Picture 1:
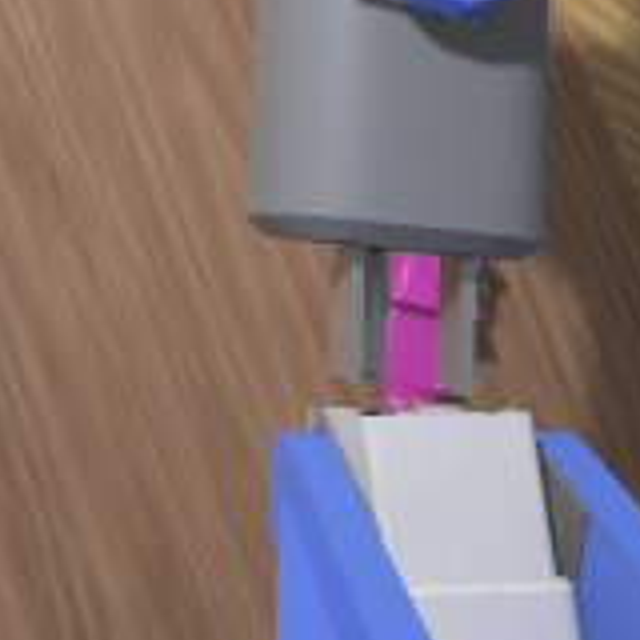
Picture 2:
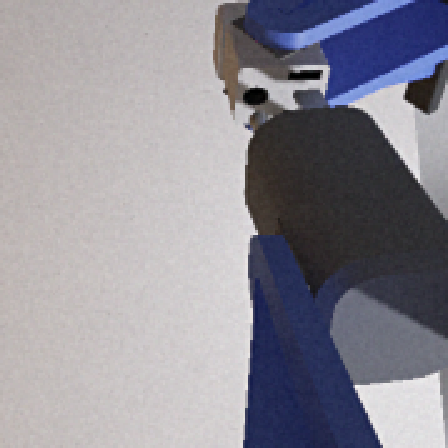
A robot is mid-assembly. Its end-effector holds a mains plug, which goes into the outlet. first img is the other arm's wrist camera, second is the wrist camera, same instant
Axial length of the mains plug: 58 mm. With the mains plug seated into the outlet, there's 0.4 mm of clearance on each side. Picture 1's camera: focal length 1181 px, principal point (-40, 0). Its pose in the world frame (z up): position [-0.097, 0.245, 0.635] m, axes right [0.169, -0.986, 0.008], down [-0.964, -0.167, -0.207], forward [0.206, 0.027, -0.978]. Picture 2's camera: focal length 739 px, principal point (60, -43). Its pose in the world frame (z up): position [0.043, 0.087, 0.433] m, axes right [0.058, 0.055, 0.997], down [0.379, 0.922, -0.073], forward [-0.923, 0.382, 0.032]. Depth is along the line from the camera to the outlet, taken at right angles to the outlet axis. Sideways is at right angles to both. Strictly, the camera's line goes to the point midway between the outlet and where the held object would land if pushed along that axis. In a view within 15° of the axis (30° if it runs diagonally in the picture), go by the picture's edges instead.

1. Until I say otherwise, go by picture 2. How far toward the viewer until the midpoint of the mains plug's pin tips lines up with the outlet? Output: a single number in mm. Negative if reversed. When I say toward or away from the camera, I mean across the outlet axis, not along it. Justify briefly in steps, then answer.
Picture 2: leading end at (282, 115), outlet at (280, 95)
Picture 1: leading end at (382, 382), outlet at (412, 410)
Let g be the gap along the axis, d the offset away from picture 2's camera, and s the offset to the right in picture 2
s ≈ -1.0 mm
In picture 2 it looks 4.5 mm out along the axis: 0.72 g + 0.69 d = 4.5
In picture 1 it looks 3.2 mm out along the axis: 1.0 g - 0.03 d - 0.04 s = 3.2
Solving: g = 3.3 mm, d = 3.1 mm
Final answer: 3.1
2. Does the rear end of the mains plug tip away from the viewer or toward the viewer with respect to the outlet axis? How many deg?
Toward, 5 deg
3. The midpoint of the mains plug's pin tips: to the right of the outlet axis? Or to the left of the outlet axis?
Left
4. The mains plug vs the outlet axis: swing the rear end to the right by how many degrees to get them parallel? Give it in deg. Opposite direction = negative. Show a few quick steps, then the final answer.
Leading end at (282, 115)
50 mm back along its center line: (377, 290)
If it were straight, that would be at (345, 315)
The difference has a component of 37.9 px to the right
At about 5.73 px/mm, that's 37.9 / 5.73 = 6.6 mm
Its rear end leans asin(6.6 / 50) = 8° that way, so its leading end points to the left
Final answer: -8
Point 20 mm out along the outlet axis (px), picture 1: (390, 238)
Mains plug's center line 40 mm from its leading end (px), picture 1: (393, 49)
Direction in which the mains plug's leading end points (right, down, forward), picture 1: [-0.11, 0.97, -0.20]
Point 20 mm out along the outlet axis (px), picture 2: (301, 160)
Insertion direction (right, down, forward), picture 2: [0.02, -0.55, 0.83]
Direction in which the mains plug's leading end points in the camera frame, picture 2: [-0.07, -0.44, 0.90]
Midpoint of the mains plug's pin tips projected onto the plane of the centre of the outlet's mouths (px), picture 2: (278, 105)
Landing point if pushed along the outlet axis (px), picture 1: (385, 411)
